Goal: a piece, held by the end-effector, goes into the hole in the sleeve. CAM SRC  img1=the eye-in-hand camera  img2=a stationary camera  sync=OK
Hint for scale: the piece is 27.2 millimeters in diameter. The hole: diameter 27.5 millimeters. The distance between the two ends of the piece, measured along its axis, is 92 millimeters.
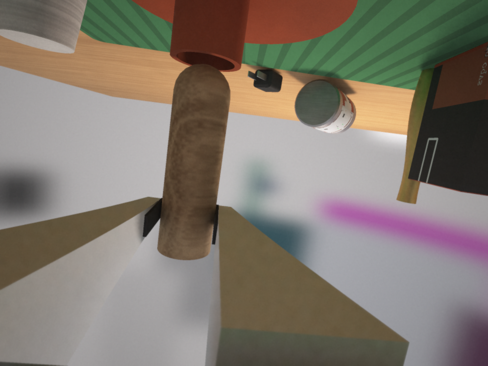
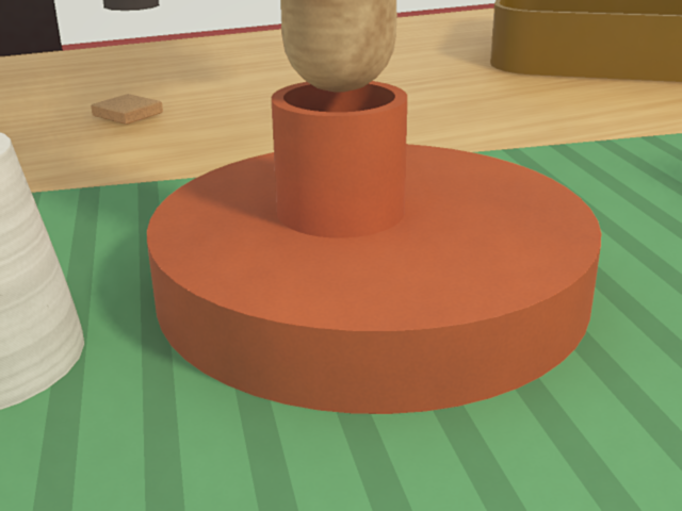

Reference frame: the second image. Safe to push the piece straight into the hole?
Yes. It's lined up and straight, so slide it straight in.

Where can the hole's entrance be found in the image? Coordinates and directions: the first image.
(206, 61)

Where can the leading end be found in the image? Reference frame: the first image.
(205, 65)

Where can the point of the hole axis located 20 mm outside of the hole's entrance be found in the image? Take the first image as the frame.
(200, 104)

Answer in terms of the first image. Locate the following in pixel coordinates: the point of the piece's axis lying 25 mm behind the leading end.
(199, 118)

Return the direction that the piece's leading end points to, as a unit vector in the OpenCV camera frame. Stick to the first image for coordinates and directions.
[0.14, -0.98, -0.15]

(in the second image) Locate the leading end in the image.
(339, 89)

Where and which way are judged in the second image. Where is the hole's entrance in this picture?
(339, 96)

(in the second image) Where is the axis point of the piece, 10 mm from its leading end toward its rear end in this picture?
(339, 48)

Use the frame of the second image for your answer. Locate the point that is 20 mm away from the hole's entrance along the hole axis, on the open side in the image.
(338, 12)

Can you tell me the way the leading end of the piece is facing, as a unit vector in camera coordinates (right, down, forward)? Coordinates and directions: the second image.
[0.01, 0.89, 0.45]

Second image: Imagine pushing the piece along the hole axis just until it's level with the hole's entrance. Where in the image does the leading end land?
(339, 96)

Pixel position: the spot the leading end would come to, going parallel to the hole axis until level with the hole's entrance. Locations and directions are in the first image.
(206, 61)

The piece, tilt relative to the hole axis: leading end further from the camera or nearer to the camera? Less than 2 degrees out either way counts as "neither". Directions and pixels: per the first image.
neither

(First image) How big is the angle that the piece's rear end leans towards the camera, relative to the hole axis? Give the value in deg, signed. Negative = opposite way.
0
